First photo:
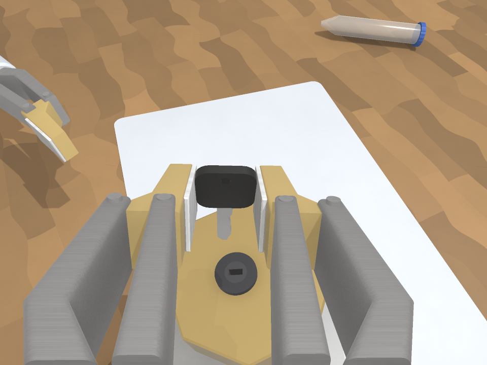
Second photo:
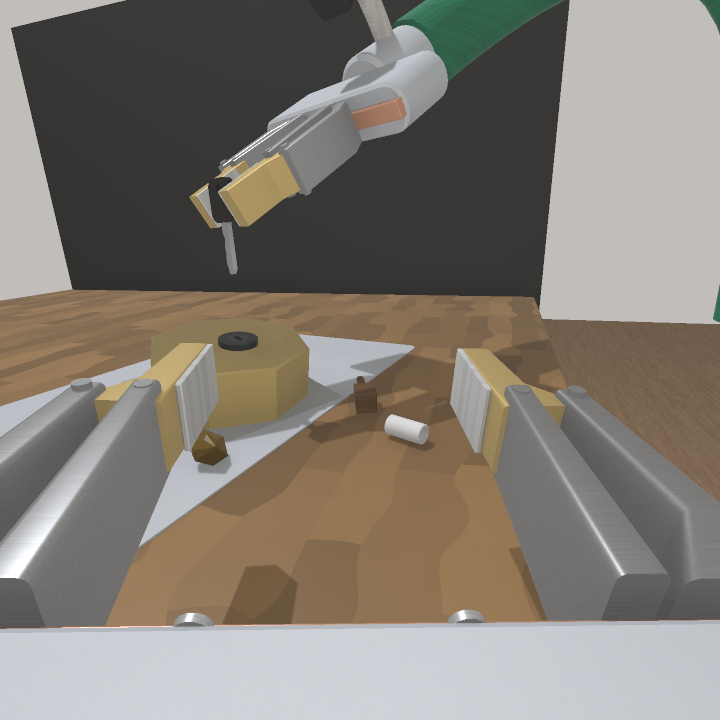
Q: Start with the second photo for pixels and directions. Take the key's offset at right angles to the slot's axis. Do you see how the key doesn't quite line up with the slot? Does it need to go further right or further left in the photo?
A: It needs to go further right.

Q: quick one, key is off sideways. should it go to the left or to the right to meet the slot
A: to the right

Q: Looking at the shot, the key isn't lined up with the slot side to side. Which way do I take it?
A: Right

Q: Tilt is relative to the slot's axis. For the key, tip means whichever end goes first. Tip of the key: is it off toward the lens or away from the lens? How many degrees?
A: Toward the lens, 7°

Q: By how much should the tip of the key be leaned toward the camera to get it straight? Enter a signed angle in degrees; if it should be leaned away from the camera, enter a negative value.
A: -7°

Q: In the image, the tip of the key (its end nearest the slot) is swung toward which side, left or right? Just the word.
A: right
